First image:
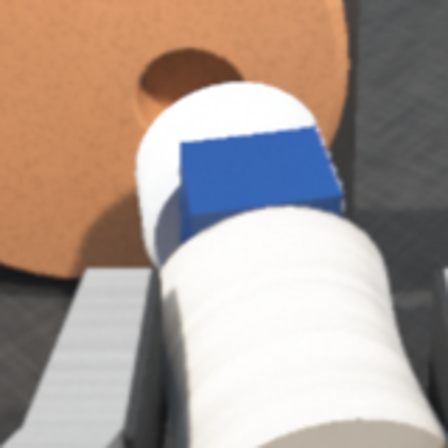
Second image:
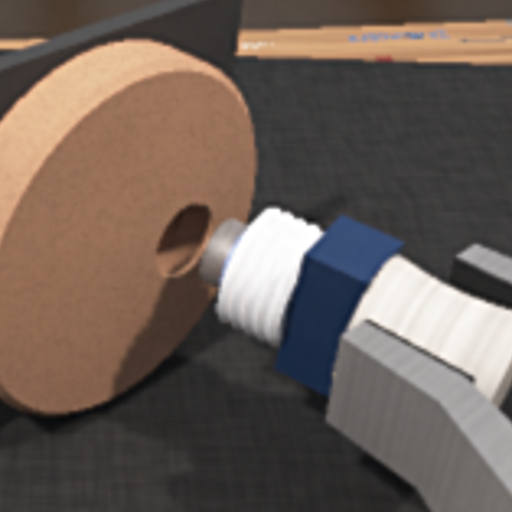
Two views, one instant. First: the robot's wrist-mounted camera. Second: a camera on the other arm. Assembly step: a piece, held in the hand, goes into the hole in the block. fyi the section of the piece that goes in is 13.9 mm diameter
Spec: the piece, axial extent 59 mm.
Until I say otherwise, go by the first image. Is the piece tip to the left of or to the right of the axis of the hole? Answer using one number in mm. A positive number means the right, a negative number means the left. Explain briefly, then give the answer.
Tip at (222, 129), hole at (191, 100)
Gap along the axis ≈ 4.7 mm
Pushed straight in, it lands at (223, 110)
Its miss has a component of 33.6 px to the right
Scale that way ≈ 7.15 px/mm
Offset = 33.6 / 7.15 = 4.7 mm
So: 4.7
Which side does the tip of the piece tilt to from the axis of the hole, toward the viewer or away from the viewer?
Toward
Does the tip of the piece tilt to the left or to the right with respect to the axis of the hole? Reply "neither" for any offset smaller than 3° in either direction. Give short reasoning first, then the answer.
Tip at (222, 129)
30 mm back along its center line: (263, 287)
If it were straight, that would be at (209, 276)
The difference has a component of 55.4 px to the right
At about 8.98 px/mm, that's 55.4 / 8.98 = 6.2 mm
Its back end leans asin(6.2 / 30) = 12° that way, so its tip points to the left
So: Left
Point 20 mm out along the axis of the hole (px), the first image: (179, 184)
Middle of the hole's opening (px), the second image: (184, 240)
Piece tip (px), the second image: (217, 249)
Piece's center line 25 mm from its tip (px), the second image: (330, 303)
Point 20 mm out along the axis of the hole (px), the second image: (262, 286)
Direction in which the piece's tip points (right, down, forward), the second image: [-0.82, -0.41, 0.39]
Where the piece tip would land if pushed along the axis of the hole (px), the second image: (199, 239)
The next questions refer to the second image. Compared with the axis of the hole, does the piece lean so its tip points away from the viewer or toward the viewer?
Toward
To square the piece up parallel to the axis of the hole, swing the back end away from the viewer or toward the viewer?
Toward
